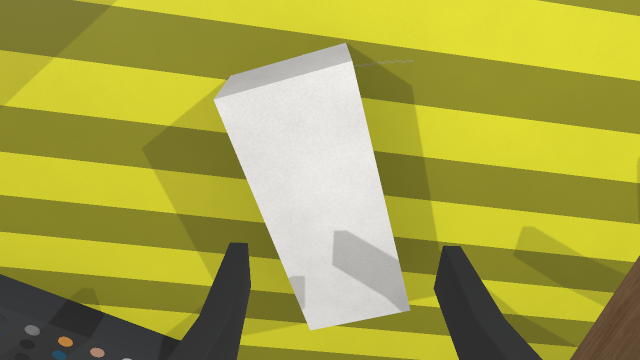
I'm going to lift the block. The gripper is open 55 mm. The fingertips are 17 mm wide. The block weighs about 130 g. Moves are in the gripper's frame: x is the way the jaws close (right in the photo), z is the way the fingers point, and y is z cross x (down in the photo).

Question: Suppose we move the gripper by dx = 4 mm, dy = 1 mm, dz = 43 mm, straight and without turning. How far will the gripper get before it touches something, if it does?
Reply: About 36 mm
